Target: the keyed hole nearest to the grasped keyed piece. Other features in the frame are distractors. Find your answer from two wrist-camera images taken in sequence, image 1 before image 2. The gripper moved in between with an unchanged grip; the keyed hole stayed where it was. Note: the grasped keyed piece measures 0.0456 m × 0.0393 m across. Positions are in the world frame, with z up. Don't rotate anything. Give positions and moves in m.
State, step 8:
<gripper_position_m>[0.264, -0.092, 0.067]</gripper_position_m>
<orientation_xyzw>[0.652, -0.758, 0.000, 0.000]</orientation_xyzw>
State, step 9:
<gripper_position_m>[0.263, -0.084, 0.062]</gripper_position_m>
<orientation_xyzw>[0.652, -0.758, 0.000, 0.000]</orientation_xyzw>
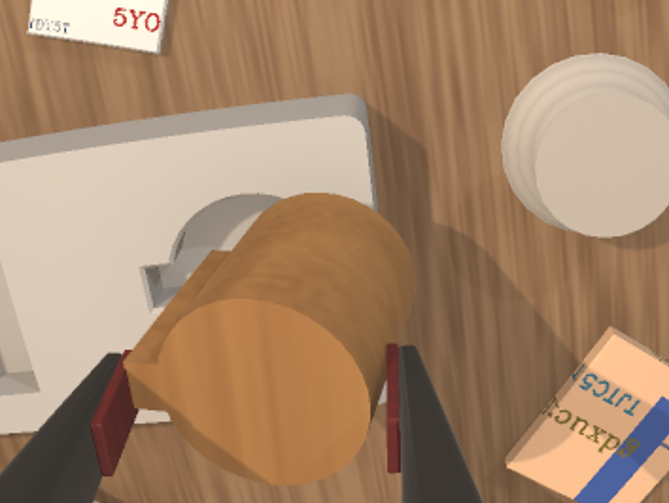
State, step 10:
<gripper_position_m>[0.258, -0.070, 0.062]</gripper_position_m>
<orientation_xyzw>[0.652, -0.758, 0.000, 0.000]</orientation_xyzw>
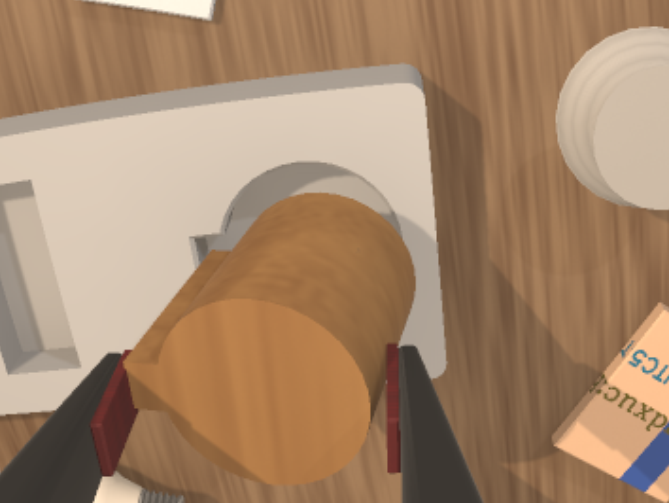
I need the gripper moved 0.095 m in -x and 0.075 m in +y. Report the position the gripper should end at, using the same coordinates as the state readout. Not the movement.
[0.163, 0.005, 0.062]
